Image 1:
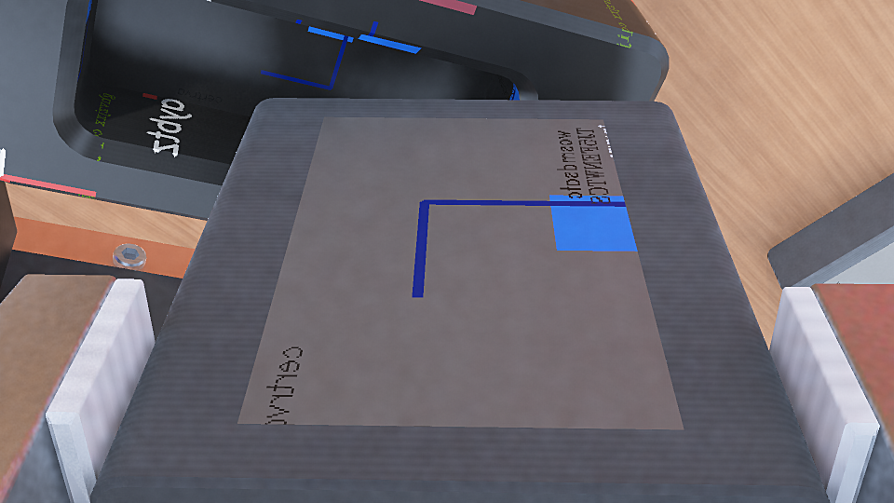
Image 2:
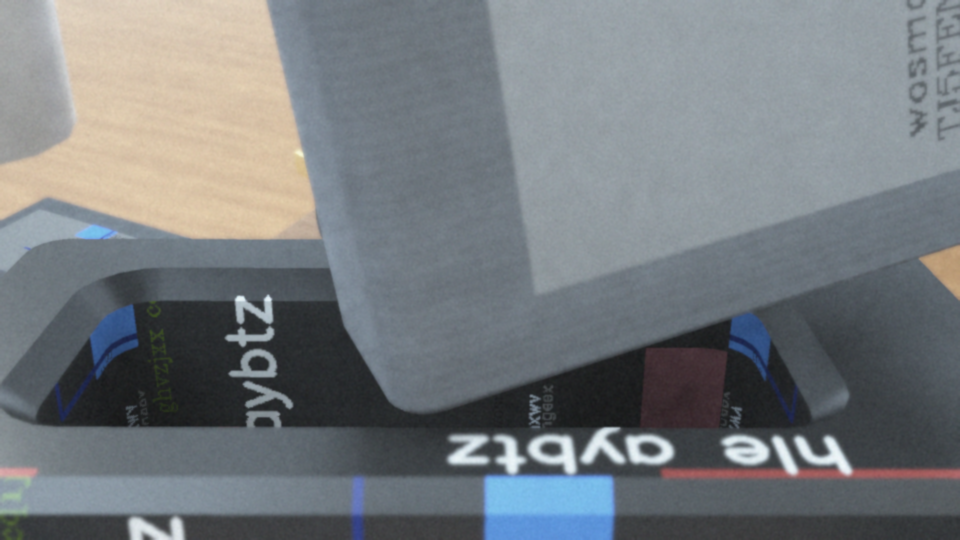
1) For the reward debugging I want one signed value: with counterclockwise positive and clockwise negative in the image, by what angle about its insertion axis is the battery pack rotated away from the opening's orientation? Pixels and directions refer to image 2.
19°

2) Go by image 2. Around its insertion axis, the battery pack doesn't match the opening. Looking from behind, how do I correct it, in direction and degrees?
Clockwise by 19°

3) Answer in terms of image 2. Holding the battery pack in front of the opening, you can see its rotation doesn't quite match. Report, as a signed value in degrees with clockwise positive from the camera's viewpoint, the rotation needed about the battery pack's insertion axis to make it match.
+19 degrees

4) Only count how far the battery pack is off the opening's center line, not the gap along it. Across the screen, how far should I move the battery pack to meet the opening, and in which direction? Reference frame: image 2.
17.1 mm to the left

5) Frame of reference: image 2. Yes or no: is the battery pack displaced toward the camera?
No

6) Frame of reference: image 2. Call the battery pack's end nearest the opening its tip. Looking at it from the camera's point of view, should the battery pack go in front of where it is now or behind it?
front

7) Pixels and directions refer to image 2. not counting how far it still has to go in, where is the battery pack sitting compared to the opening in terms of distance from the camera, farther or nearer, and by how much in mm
farther, 2.2 mm

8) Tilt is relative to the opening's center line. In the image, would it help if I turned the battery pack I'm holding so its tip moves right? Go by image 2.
No

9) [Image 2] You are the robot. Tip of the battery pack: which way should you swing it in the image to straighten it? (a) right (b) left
b

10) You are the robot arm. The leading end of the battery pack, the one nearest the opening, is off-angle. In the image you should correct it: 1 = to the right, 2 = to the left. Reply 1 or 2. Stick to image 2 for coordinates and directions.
2
